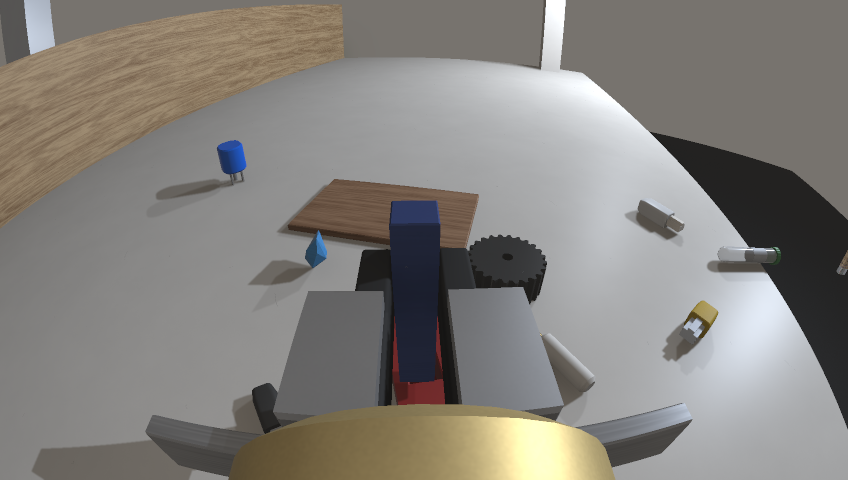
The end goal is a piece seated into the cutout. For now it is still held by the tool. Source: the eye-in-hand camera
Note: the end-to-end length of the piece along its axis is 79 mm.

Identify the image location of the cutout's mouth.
(423,367)

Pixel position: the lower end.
(416,368)

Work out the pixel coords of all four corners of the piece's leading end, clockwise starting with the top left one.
(401,357), (431,356), (433,381), (401,381)

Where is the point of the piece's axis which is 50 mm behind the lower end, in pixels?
(415,283)

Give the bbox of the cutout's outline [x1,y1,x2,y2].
[404, 352, 442, 383]

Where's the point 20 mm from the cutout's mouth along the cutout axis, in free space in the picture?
(423,339)

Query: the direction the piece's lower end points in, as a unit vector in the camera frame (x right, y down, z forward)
[0.00, 0.83, 0.56]

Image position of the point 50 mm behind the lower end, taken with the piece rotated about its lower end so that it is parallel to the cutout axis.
(415,283)

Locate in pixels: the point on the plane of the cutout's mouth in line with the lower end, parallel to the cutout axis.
(416,376)

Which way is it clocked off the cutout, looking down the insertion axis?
Clockwise

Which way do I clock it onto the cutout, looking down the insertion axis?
Counterclockwise

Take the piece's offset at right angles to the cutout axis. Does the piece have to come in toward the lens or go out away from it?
out

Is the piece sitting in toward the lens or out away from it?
in

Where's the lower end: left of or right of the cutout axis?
Left

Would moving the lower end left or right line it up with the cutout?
Right

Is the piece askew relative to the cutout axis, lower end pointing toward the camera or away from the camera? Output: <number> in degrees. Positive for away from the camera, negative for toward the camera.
0.0

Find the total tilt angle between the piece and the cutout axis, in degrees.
0.0 degrees
